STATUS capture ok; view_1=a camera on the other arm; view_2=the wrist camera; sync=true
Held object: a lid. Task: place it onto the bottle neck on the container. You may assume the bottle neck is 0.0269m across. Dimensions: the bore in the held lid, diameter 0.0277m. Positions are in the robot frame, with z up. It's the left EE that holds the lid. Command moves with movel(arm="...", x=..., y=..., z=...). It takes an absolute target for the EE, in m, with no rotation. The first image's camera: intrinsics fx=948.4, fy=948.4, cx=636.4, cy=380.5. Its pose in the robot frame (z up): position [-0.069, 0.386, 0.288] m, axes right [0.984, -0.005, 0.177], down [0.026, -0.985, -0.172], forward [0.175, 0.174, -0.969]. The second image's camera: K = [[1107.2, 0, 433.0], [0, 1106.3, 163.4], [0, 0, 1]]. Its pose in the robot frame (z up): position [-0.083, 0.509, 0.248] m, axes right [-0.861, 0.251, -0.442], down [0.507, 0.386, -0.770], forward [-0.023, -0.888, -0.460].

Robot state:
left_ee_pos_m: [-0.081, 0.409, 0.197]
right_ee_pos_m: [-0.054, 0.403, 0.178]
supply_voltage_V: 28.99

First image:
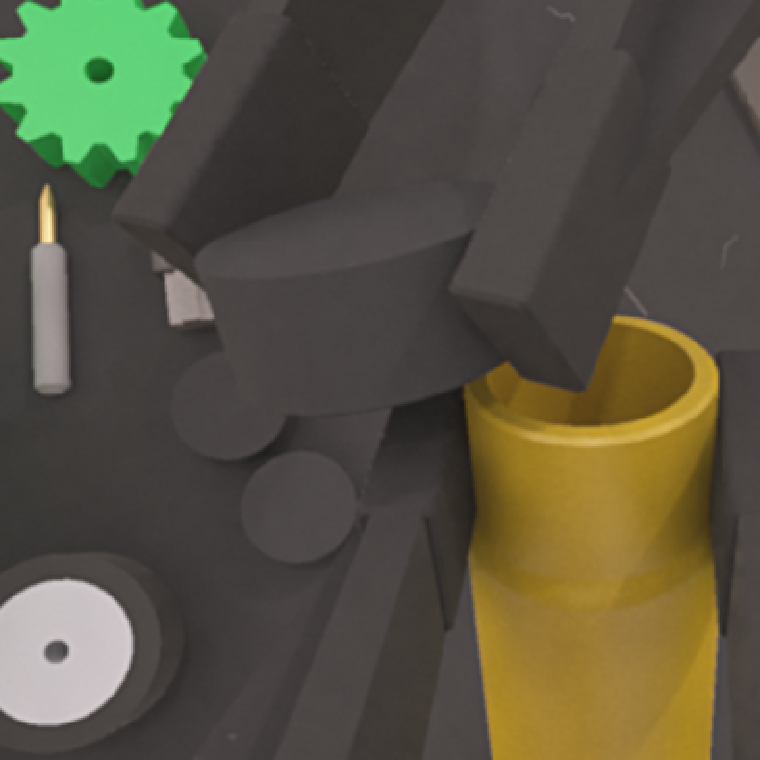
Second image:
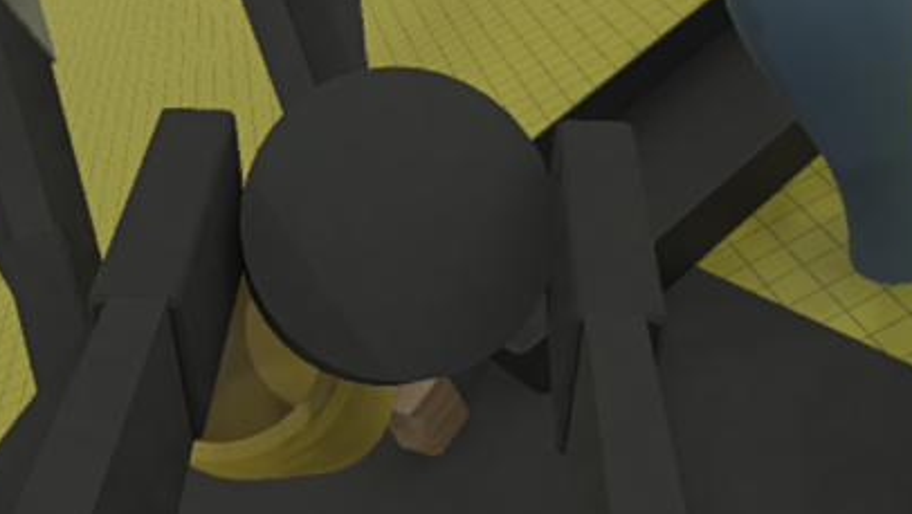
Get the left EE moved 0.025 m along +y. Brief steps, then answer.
Now at [-0.081, 0.409, 0.197]
Move by [0.000, 0.025, 0.000]
x: -0.081 + 0.000 = -0.081
y: 0.409 + 0.025 = 0.434
z: 0.197 + 0.000 = 0.197
So: movel(arm="left", x=-0.081, y=0.434, z=0.197)
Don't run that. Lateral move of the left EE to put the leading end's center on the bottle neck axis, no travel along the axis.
movel(arm="left", x=-0.061, y=0.411, z=0.199)
